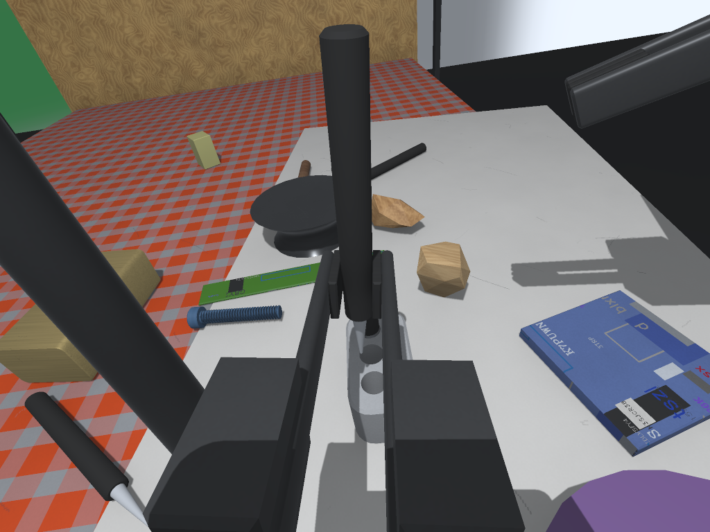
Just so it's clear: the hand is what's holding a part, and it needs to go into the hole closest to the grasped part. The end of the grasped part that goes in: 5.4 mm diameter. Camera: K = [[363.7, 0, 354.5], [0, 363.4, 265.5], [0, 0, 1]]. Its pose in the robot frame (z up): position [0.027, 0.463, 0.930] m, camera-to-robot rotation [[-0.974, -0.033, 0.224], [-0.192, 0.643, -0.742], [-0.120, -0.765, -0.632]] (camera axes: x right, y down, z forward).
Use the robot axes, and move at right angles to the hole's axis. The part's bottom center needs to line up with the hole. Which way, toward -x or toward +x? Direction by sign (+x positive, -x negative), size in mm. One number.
-3.4
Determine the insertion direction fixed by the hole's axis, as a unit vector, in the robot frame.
[0.00, 0.00, -1.00]
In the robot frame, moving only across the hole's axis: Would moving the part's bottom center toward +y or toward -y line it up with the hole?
+y
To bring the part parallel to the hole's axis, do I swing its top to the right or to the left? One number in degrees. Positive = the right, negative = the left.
-4
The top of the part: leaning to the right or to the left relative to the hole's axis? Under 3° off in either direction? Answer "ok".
Right
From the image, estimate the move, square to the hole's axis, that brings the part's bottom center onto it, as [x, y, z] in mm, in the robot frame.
[-3.4, 1.4, 0.0]
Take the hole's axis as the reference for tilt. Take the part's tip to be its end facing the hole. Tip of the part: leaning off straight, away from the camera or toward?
Away
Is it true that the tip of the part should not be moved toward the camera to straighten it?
No
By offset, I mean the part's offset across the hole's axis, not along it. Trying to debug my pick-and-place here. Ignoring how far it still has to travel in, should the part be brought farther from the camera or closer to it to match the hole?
Closer
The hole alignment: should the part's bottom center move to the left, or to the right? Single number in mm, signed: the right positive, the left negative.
2.9
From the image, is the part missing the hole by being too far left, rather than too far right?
Yes
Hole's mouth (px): (374, 382)
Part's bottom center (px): (361, 352)
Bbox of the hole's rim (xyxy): [361, 371, 387, 394]
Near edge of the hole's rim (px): (376, 394)
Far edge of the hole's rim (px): (372, 371)
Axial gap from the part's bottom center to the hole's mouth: 17.0 mm
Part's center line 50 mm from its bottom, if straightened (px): (342, 242)
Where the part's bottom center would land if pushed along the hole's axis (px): (366, 378)
